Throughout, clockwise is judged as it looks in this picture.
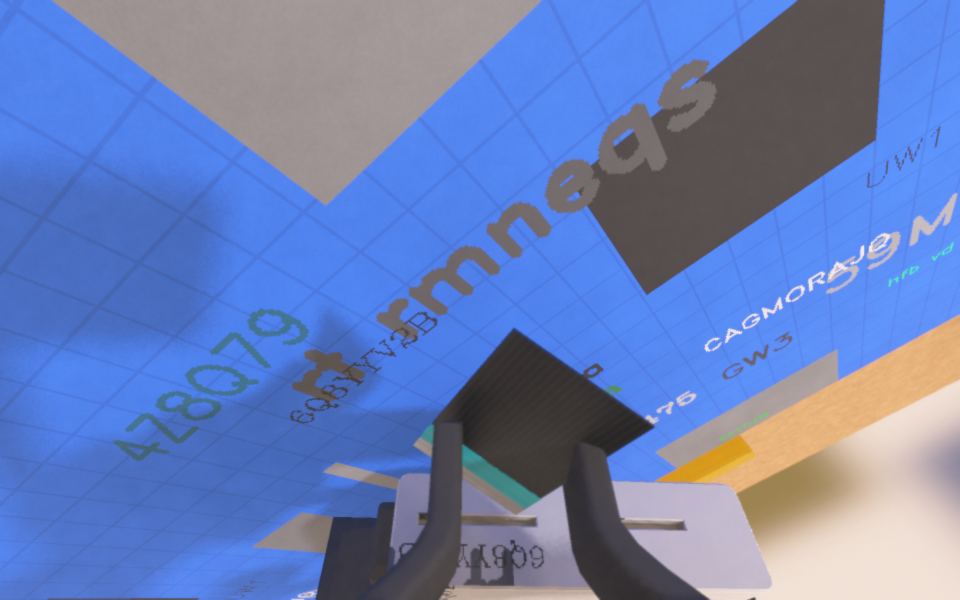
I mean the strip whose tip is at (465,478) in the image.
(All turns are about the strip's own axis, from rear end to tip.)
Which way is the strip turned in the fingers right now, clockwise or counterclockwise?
clockwise

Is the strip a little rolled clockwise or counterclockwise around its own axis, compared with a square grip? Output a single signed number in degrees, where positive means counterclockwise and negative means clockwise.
-23
